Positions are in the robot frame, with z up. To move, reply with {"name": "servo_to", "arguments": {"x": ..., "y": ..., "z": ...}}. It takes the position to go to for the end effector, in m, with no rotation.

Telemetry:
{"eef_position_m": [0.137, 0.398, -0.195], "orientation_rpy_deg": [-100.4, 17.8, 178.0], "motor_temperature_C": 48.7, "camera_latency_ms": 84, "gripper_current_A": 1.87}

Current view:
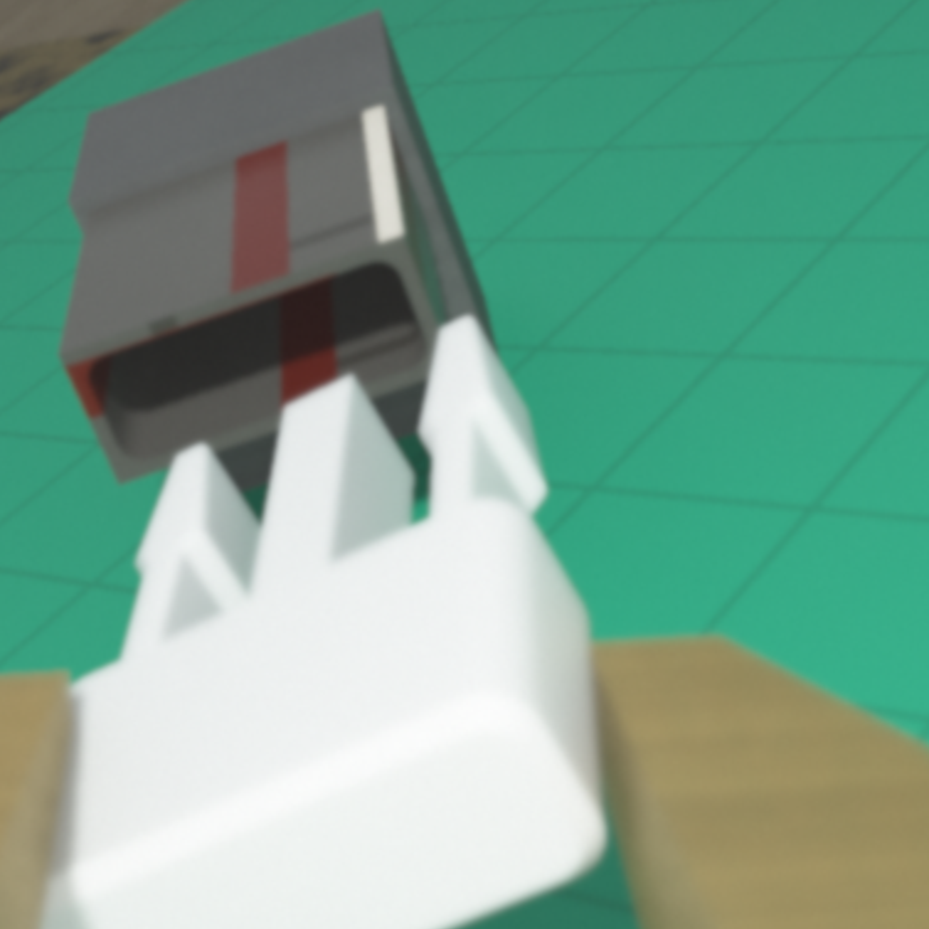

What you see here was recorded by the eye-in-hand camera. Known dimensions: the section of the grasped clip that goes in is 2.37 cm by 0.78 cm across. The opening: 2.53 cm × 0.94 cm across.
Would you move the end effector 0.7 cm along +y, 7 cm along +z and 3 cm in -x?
{"name": "servo_to", "arguments": {"x": 0.107, "y": 0.405, "z": -0.125}}
